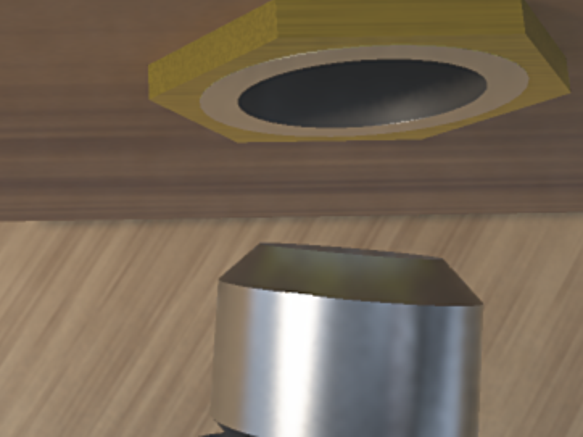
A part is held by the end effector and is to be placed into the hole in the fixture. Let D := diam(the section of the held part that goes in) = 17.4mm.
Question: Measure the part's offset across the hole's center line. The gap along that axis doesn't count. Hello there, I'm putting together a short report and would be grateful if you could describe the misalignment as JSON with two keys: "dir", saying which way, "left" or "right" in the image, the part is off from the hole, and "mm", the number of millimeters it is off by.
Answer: {"dir": "left", "mm": 1.6}

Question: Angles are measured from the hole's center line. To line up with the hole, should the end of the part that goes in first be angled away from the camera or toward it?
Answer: away

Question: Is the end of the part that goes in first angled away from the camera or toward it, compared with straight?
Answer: toward

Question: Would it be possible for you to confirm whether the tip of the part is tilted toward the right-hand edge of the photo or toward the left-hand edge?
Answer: It is tilted toward the right-hand edge.

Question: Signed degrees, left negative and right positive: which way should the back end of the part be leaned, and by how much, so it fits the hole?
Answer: +8°

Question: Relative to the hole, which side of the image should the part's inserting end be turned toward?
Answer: Left

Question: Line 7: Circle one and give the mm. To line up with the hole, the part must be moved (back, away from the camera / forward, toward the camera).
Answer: Back, away from the camera, 3.2 mm
